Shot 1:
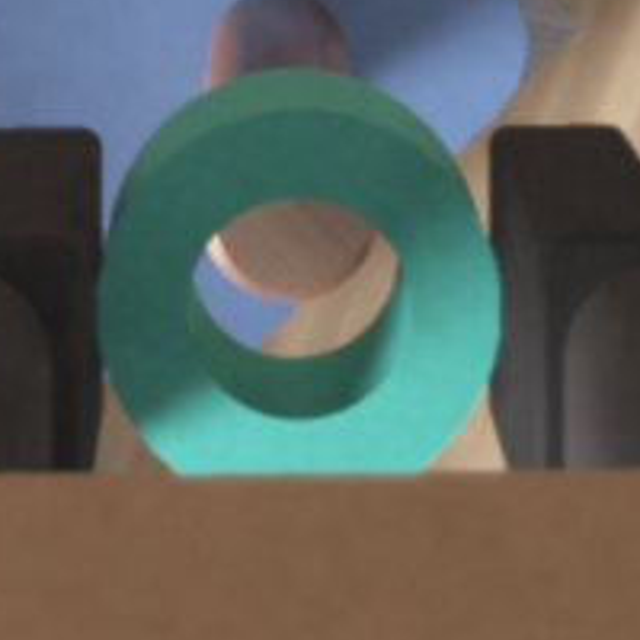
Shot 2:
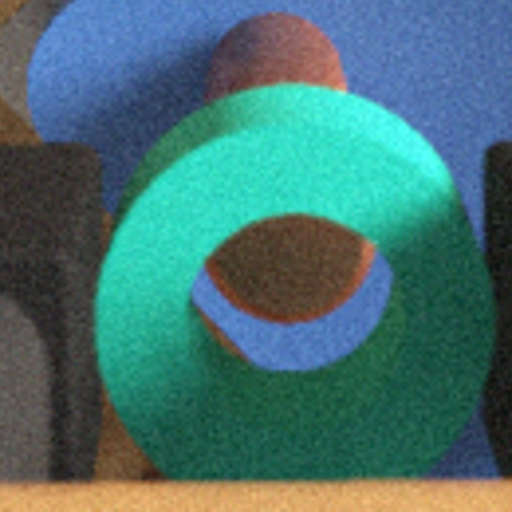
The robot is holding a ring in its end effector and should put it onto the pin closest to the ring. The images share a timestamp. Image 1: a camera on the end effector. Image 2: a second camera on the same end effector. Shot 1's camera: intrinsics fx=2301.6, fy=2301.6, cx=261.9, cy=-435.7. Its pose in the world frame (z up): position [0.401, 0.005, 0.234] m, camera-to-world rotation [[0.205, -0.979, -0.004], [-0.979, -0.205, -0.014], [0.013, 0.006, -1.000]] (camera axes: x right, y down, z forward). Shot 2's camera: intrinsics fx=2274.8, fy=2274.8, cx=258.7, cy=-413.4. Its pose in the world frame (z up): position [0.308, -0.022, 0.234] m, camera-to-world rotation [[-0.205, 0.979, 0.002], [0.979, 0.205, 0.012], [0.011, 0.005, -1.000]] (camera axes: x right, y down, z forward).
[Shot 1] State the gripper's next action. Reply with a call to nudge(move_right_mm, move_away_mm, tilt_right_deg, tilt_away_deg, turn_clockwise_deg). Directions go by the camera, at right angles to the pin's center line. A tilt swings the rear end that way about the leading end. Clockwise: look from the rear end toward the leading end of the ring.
nudge(0.0, -0.3, 0, 0, 0)
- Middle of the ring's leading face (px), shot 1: (294, 254)
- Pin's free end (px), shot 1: (290, 215)
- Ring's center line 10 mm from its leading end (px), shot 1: (298, 302)
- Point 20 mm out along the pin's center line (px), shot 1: (298, 306)
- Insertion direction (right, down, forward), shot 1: [-0.01, -0.01, 1.00]
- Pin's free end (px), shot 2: (287, 239)
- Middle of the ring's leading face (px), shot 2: (290, 269)
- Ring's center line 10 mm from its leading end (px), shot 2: (294, 315)
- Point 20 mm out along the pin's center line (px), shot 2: (295, 329)
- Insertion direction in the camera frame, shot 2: [-0.01, 0.00, 1.00]
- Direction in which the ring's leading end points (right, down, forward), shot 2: [-0.01, 0.00, 1.00]
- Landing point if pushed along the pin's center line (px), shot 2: (287, 234)
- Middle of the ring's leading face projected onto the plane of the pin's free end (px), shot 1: (291, 219)
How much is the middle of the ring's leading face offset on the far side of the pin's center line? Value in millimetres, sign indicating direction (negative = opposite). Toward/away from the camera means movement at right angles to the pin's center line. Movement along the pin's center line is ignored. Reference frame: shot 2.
-0.3
